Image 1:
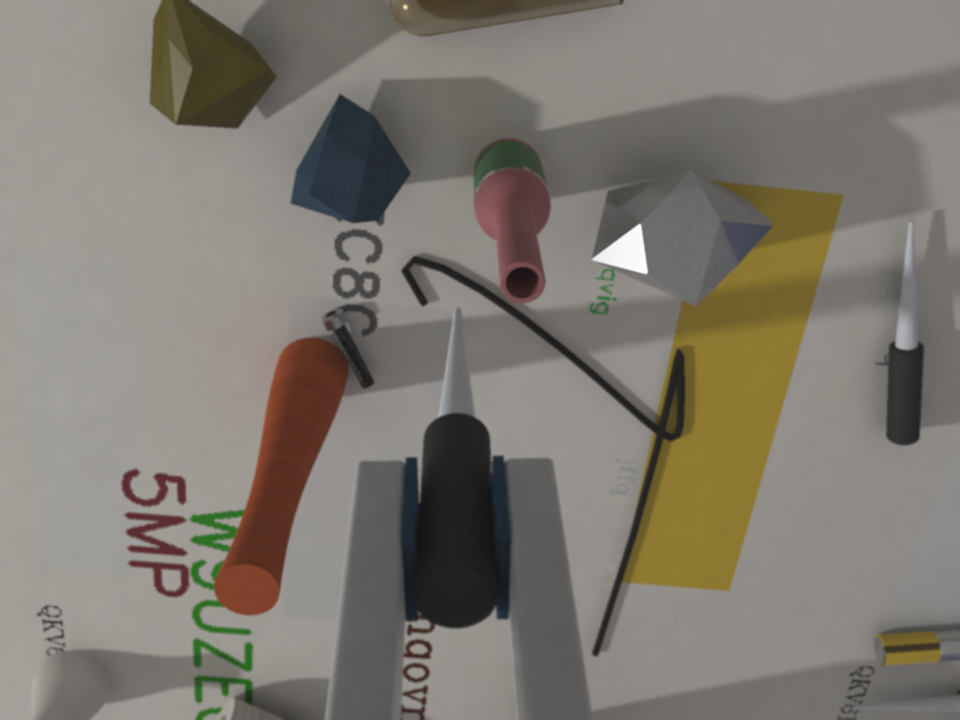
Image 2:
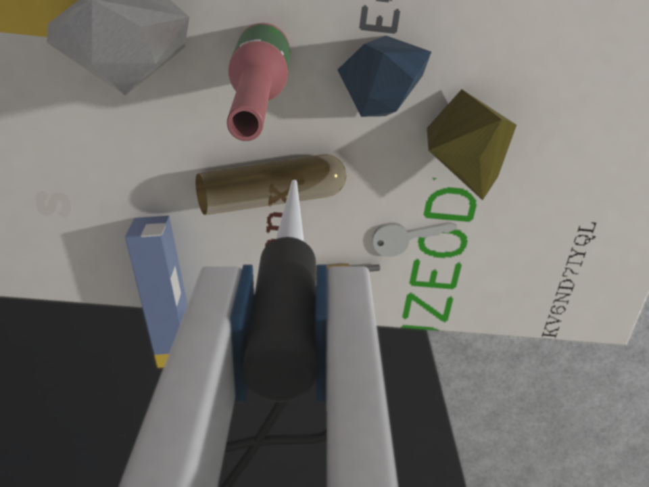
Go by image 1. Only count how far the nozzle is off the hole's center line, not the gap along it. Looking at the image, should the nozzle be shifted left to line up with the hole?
No

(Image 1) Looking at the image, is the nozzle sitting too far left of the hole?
Yes

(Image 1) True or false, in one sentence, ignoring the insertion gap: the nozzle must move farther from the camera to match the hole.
True, it must move farther from the camera.

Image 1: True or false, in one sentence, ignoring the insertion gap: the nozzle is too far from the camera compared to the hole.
False, it is not too far from the camera.

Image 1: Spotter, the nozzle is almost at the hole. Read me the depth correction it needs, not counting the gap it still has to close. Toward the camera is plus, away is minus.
-8.0 mm

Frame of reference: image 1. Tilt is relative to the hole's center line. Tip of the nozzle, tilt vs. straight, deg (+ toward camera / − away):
4°

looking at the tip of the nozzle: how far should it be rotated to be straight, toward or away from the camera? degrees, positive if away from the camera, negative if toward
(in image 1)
+4°
